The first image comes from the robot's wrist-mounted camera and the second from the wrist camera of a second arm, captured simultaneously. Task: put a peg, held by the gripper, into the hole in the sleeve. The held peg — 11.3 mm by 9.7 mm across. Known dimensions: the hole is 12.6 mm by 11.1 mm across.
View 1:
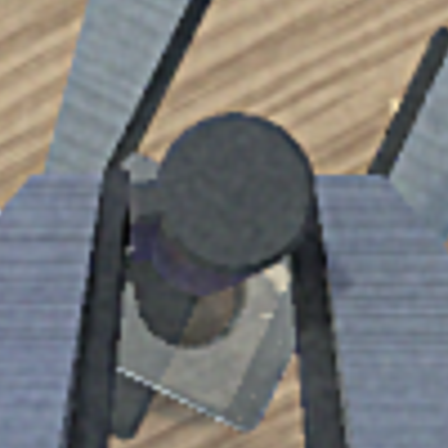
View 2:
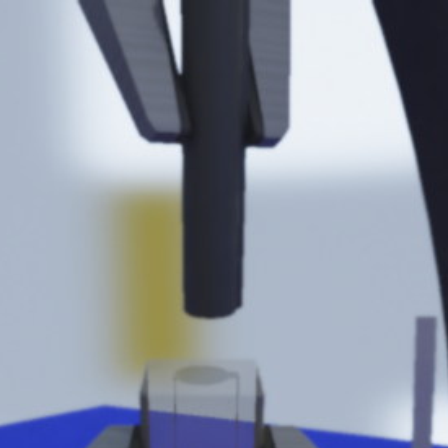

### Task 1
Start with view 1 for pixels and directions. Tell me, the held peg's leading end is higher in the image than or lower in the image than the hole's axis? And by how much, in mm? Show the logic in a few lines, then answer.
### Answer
Tip at (202, 241), hole at (191, 291)
Gap along the axis ≈ 13.6 mm
Pushed straight in, it lands at (196, 248)
Its miss has a component of 42.9 px toward the top of the picture
Scale that way ≈ 10.25 px/mm
Offset = 42.9 / 10.25 = 4.2 mm
=> 4.2 mm higher
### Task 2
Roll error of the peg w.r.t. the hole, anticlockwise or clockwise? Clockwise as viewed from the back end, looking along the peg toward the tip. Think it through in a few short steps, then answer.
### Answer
Across its tip, its midline runs from (145, 246) to (258, 235)
Matched to the hole, that would run from (151, 216) to (252, 266)
So it's rolled about 32° anticlockwise
=> Anticlockwise
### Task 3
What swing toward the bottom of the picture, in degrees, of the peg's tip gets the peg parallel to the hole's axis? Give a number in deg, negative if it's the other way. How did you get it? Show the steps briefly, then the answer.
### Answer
Tip at (202, 241)
50 mm back along its center line: (233, 197)
If it were straight, that would be at (233, 197)
The difference has a component of 0.0 px toward the bottom of the picture
At about 16.26 px/mm, that's 0.0 / 16.26 = 0.0 mm
Its back end leans asin(0.0 / 50) = 0° that way
=> 0
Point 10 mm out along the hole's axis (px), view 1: (195, 288)
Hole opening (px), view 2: (202, 374)
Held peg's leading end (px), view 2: (209, 312)
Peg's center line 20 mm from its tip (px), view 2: (210, 198)
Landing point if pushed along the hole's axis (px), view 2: (209, 382)
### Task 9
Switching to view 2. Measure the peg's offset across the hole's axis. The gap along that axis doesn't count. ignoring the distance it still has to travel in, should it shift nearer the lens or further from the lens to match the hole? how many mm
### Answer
further from the lens, 4.0 mm
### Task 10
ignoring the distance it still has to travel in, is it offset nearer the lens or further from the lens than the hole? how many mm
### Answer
nearer the lens, 4.0 mm
